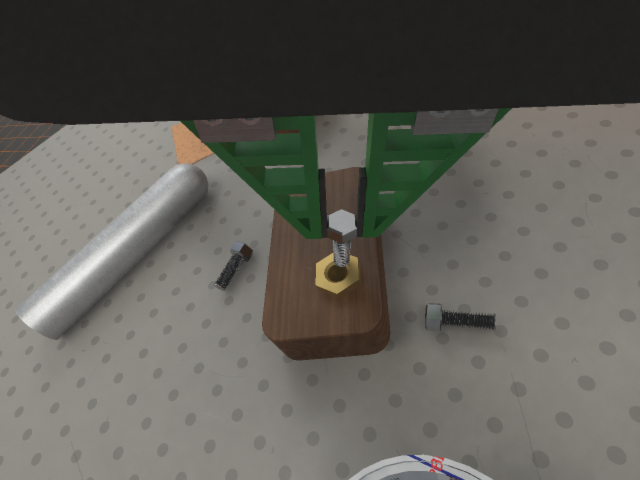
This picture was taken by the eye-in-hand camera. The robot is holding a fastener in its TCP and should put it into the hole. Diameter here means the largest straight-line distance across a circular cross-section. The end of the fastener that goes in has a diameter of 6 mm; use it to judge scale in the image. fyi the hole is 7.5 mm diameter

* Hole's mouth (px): [336, 271]
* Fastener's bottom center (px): [341, 260]
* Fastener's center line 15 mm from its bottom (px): [341, 236]
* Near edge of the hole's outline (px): [340, 279]
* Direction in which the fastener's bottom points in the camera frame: [0.04, 0.58, 0.81]
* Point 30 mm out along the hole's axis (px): [312, 221]
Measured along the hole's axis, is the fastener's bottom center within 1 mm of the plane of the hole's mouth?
Yes
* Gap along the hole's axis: 0.8 mm
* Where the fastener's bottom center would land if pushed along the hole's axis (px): [342, 261]
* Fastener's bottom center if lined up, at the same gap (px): [336, 270]
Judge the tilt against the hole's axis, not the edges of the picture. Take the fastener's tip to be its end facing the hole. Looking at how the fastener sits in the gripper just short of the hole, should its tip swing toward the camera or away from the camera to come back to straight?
Its tip should swing 5° toward the camera.
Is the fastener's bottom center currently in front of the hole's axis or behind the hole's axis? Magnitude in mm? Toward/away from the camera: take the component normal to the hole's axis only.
Behind, 2.9 mm
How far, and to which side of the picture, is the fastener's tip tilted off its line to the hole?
13° to the left
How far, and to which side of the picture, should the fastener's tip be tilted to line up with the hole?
13° to the right
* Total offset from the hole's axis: 4.4 mm
